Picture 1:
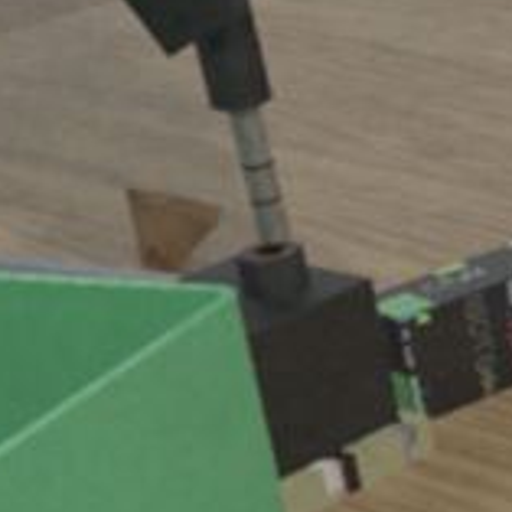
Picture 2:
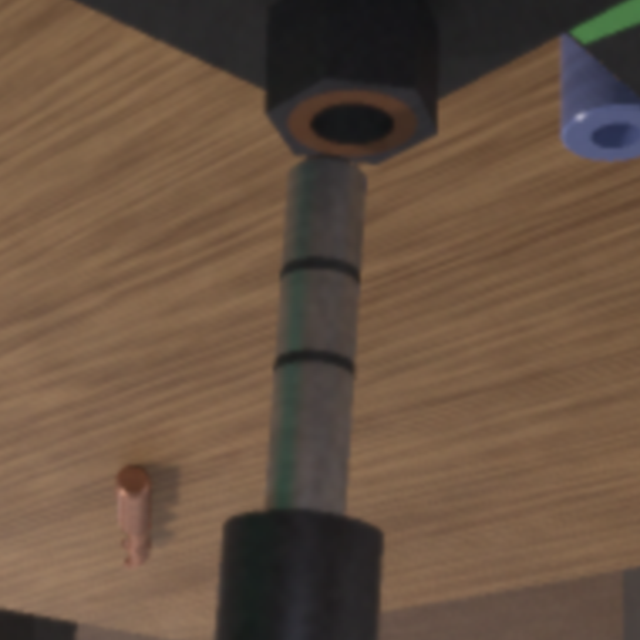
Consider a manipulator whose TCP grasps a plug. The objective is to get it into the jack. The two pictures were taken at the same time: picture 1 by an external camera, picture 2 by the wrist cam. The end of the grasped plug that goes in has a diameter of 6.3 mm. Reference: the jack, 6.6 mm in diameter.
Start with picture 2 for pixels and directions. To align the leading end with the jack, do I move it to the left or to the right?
Right
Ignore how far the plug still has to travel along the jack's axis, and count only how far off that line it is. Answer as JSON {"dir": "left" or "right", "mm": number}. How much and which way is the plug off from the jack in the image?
{"dir": "left", "mm": 2}
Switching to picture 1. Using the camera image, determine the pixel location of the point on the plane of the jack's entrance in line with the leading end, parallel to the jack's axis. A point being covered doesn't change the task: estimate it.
(278, 252)
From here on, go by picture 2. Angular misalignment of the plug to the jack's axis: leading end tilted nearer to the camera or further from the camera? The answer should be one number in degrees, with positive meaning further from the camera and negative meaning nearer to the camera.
1.1
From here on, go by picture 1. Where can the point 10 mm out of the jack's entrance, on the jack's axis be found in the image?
(258, 204)
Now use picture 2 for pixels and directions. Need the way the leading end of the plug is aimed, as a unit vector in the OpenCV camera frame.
[0.07, -0.99, 0.15]
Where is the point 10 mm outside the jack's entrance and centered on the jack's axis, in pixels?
(350, 245)
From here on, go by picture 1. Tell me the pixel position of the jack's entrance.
(269, 250)
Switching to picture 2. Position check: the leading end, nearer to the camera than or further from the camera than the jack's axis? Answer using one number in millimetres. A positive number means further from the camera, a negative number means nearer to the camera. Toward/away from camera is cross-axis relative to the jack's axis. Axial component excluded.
2
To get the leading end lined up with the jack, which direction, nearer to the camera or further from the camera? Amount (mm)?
2 mm nearer
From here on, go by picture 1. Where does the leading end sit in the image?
(276, 241)
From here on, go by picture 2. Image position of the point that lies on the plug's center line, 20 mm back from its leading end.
(311, 408)
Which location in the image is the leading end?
(328, 167)
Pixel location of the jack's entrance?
(352, 124)
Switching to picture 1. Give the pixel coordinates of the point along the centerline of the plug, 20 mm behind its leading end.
(253, 148)
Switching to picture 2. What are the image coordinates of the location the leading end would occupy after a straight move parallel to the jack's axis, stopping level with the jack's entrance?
(328, 137)
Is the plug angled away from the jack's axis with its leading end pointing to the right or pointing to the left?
Right
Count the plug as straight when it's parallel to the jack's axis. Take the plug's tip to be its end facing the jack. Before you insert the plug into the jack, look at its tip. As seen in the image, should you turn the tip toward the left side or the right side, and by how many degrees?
The left side, 2.6 degrees
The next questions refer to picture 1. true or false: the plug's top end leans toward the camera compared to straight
true
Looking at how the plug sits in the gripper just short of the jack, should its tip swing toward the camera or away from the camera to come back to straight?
Its tip should swing 2.4° toward the camera.
